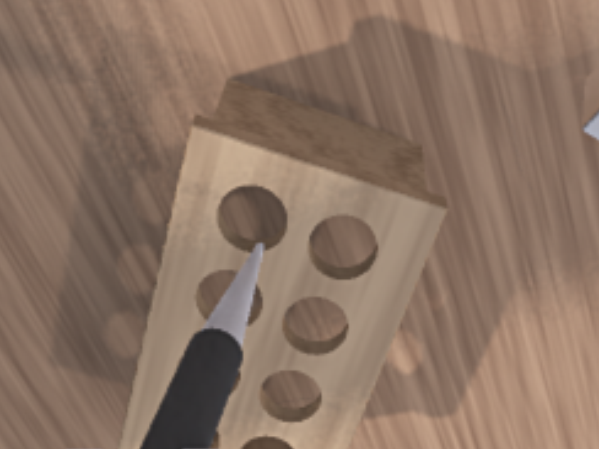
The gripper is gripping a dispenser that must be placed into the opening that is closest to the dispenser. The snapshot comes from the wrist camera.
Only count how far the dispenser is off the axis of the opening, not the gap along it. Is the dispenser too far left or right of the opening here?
right

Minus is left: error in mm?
2.8 mm

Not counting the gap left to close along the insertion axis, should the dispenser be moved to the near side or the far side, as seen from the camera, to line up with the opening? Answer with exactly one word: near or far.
far

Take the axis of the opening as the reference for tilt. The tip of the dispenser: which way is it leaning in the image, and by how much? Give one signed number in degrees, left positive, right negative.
-5°

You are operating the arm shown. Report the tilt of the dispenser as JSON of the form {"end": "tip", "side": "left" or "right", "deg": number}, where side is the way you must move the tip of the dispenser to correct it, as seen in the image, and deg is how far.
{"end": "tip", "side": "left", "deg": 5}
